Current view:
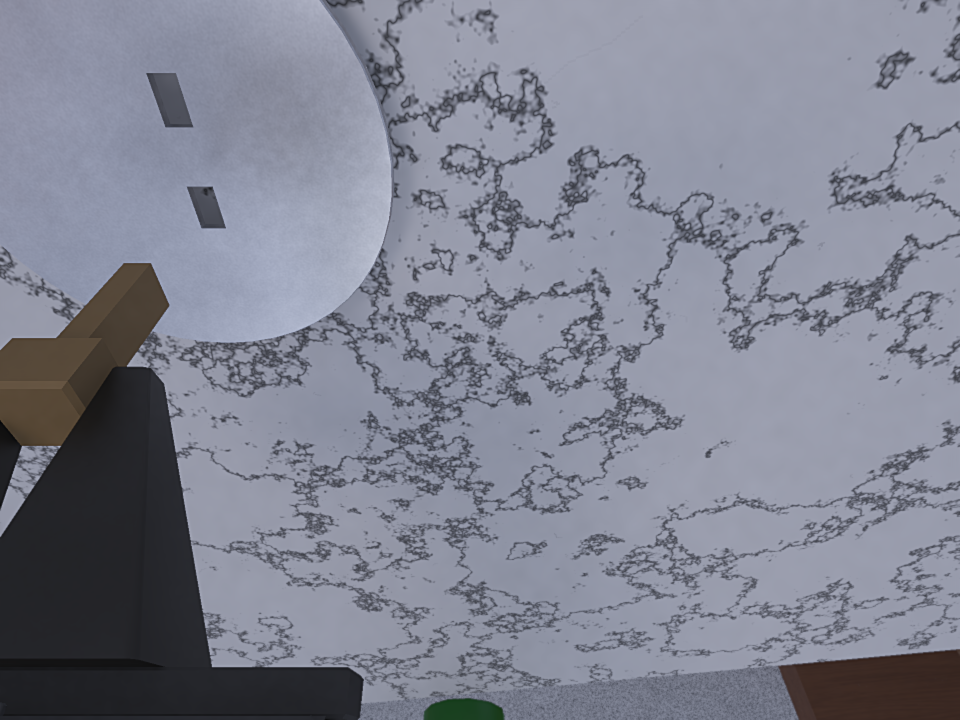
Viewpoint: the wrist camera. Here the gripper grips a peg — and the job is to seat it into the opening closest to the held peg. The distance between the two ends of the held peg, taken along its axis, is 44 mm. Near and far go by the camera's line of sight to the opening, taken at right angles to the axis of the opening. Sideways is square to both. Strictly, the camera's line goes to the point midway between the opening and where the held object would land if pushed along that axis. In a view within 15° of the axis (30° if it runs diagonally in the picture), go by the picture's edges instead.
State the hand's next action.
It's lined up and straight, so push it straight in.
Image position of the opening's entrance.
[206, 208]
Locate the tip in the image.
[147, 284]
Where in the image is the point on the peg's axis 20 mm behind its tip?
[106, 336]
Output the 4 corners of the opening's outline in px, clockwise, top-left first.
[186, 186], [212, 186], [226, 228], [201, 228]
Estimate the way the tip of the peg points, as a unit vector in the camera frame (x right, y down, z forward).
[0.00, -0.66, 0.75]
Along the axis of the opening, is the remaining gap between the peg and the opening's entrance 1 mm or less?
no
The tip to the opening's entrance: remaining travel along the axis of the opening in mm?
40.5 mm
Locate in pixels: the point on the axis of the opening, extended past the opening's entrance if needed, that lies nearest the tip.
[146, 283]
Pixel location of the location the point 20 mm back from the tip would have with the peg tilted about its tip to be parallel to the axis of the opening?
[106, 336]
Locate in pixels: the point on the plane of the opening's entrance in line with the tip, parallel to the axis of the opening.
[207, 209]
